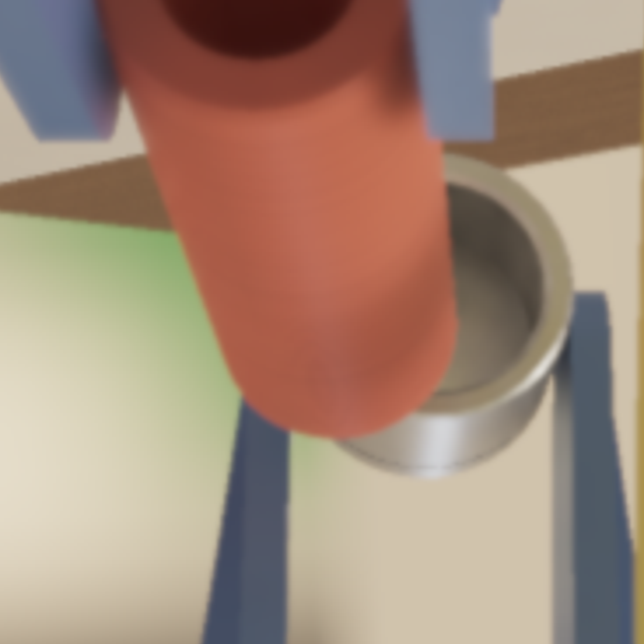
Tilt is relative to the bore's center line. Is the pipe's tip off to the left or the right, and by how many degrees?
The right, 5°

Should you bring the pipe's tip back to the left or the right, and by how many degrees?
The left, 5°

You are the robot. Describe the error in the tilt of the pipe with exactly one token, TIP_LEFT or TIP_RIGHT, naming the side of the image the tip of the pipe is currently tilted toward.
TIP_RIGHT

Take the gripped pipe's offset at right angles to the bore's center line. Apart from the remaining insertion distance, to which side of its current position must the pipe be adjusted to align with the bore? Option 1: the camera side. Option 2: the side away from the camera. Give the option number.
2

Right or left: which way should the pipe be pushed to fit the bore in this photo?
It should be pushed to the right.

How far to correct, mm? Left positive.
-8.4 mm

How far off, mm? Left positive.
8.4 mm
